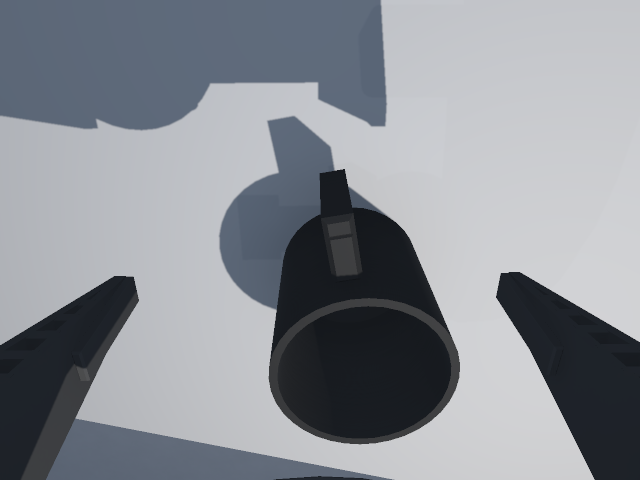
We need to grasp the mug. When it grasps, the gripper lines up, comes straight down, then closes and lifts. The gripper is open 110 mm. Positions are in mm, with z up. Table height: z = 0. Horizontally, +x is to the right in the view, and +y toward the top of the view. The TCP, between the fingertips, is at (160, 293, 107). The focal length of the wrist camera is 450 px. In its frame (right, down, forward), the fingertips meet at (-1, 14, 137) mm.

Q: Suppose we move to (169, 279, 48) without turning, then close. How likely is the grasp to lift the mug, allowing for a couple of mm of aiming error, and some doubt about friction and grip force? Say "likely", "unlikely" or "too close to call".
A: likely

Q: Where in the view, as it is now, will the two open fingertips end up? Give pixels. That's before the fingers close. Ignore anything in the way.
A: (212, 242) and (464, 240)

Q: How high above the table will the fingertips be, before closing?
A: 48 mm

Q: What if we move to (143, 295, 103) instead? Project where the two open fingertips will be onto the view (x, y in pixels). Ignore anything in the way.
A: (85, 274) and (440, 270)

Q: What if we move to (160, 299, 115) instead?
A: (122, 285) and (512, 281)

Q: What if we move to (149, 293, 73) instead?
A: (139, 239) and (435, 236)

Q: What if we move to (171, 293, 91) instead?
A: (186, 262) and (513, 259)
